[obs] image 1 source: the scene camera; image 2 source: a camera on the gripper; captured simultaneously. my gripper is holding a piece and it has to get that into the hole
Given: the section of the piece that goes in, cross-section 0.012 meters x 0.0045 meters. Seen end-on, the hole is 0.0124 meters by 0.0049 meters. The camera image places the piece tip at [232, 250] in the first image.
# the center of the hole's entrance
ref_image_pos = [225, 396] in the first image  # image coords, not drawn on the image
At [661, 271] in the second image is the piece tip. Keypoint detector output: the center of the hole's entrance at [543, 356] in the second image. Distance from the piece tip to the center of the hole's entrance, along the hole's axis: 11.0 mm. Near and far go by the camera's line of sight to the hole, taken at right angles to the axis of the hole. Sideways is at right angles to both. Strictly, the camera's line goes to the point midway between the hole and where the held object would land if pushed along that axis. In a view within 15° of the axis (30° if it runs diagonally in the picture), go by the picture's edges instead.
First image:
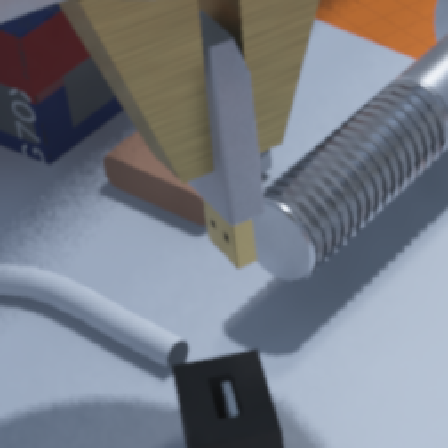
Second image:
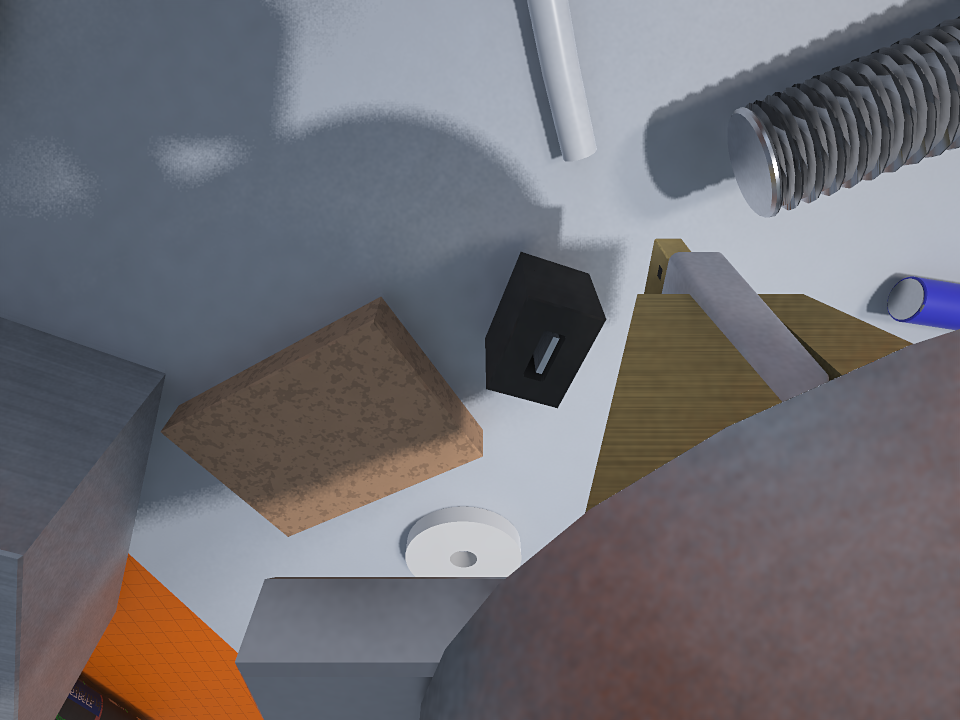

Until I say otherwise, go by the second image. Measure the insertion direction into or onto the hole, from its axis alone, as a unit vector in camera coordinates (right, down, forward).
[0.00, -0.57, 0.82]
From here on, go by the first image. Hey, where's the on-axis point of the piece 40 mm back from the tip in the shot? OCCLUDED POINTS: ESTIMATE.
[209, 63]
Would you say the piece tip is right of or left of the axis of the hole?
Right
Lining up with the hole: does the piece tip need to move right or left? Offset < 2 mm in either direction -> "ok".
Left
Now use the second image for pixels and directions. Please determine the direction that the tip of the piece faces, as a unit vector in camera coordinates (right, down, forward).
[-0.01, -0.58, 0.82]
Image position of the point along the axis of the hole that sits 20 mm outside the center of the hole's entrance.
[554, 419]
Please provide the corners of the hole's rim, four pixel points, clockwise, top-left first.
[544, 329], [566, 336], [543, 382], [522, 376]
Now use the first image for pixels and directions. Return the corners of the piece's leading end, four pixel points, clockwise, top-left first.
[208, 239], [228, 231], [257, 261], [237, 270]
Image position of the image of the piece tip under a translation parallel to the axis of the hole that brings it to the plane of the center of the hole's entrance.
[239, 296]
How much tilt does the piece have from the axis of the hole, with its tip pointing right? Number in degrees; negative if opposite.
0
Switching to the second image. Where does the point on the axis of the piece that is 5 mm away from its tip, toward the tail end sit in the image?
[669, 285]
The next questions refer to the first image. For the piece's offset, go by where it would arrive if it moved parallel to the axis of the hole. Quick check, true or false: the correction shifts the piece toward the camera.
True
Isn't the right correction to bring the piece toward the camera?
Yes
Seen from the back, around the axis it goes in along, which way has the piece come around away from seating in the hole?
Counterclockwise
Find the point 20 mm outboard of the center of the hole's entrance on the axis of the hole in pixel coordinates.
[212, 311]
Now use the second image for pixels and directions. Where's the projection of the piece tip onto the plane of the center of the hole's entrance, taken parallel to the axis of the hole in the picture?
[644, 245]
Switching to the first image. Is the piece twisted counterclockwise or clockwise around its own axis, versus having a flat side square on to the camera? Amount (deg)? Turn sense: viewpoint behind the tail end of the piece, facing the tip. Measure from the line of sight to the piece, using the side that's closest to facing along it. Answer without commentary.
Counterclockwise, 25°
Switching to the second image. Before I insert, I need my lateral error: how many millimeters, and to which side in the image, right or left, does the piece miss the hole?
25.3 mm, right
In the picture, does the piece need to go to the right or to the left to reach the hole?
It needs to go to the left.
